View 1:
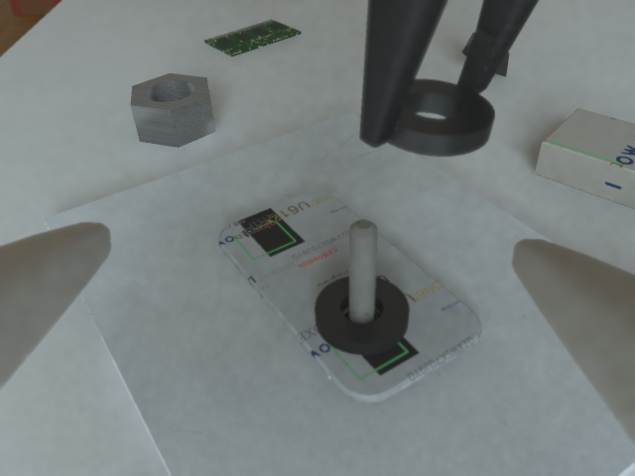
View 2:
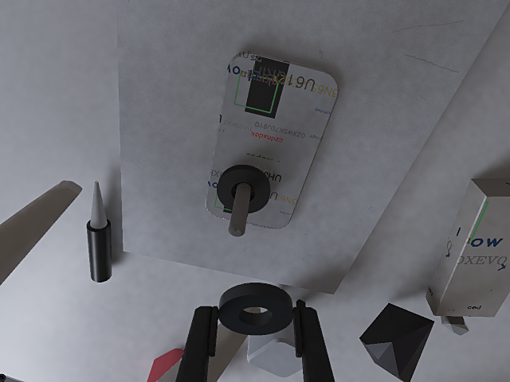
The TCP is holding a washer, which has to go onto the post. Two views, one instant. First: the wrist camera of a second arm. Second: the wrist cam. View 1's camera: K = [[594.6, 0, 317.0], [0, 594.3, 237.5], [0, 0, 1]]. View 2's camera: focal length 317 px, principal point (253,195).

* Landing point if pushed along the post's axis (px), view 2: (259,250)
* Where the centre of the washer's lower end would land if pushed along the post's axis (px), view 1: (419,221)
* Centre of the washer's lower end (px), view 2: (255,304)
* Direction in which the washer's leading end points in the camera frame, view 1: [-0.05, 0.77, 0.63]
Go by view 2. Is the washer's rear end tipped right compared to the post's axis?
Yes
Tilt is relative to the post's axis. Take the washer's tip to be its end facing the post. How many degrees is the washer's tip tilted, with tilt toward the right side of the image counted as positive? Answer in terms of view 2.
-4°
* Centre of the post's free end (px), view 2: (236,232)
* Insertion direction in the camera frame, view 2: [0.07, -0.58, 0.81]
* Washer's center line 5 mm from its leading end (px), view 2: (255,315)
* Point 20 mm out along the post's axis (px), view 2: (230,265)
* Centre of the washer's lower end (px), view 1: (428,125)
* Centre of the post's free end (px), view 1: (363,224)
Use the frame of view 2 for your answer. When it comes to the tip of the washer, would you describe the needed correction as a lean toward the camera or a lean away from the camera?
Away
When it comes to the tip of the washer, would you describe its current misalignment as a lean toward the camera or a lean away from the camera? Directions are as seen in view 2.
Toward
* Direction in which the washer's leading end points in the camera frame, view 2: [0.01, -0.63, 0.78]
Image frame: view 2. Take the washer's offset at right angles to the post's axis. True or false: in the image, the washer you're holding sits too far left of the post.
False
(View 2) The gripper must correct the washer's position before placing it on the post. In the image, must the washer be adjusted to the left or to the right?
To the left
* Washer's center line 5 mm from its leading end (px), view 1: (432,107)
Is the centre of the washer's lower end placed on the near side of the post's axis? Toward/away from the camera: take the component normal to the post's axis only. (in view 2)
No
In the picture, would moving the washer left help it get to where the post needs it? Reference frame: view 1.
Yes
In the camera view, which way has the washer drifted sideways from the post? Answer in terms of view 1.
To the right
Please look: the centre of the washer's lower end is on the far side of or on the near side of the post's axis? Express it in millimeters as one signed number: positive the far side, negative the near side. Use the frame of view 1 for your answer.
2
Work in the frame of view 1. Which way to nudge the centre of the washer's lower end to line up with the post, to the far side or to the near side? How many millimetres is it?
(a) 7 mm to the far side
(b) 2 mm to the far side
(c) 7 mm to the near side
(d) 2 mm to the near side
d
